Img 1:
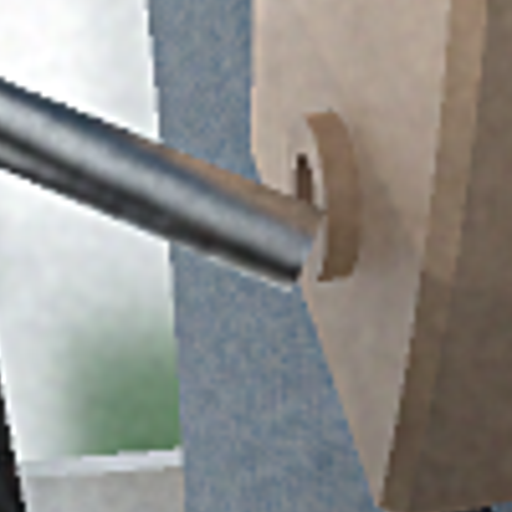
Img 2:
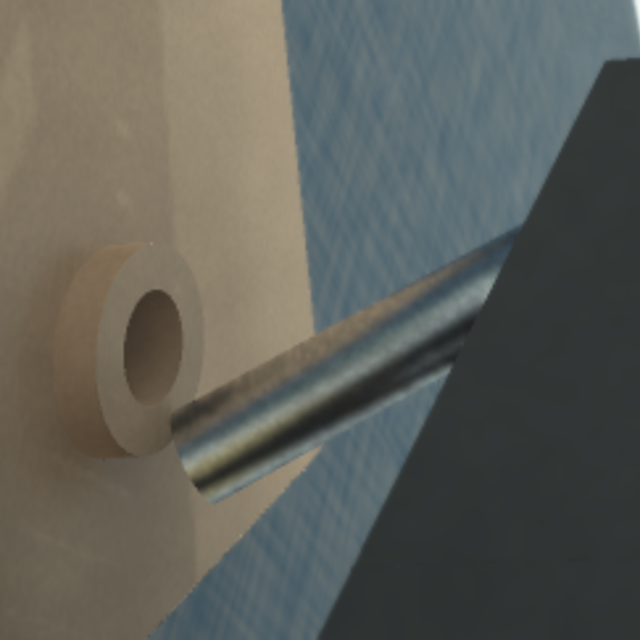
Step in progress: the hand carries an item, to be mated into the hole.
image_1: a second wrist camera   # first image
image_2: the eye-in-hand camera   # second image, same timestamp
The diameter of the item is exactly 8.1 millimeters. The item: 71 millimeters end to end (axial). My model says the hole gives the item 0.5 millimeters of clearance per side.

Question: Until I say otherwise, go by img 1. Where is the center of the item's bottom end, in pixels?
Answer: x=306, y=250
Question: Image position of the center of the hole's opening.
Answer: x=305, y=199
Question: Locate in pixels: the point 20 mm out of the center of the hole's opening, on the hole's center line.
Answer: x=103, y=219
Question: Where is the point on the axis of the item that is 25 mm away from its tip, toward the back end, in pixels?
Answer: x=57, y=147
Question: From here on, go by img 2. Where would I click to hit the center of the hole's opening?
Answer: x=154, y=347
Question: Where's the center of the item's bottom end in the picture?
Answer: x=195, y=456
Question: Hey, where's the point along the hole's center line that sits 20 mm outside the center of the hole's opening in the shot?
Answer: x=395, y=335
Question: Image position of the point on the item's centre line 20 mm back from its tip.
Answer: x=420, y=333
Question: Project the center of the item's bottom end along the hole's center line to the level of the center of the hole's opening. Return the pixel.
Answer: x=170, y=457
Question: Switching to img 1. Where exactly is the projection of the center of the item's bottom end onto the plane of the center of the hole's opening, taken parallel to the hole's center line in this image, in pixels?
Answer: x=328, y=247
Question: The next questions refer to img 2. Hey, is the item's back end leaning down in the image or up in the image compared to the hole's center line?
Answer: up
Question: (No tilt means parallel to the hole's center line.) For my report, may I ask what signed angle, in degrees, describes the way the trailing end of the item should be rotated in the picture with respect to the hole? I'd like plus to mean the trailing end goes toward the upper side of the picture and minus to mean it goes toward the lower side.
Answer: -27°
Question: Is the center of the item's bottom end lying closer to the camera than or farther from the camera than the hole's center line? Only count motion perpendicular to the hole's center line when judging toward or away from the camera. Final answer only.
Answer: farther
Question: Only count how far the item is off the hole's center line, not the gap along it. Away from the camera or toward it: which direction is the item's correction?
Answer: Toward the camera.
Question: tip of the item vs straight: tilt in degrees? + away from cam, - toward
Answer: -11°
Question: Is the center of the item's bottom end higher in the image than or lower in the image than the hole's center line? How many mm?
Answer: lower, 8.6 mm
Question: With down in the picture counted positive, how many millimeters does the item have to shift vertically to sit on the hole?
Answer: -8.6 mm
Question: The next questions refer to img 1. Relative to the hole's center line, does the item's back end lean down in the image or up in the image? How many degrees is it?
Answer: up, 28 deg
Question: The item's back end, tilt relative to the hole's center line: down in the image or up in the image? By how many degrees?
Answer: up, 28 deg
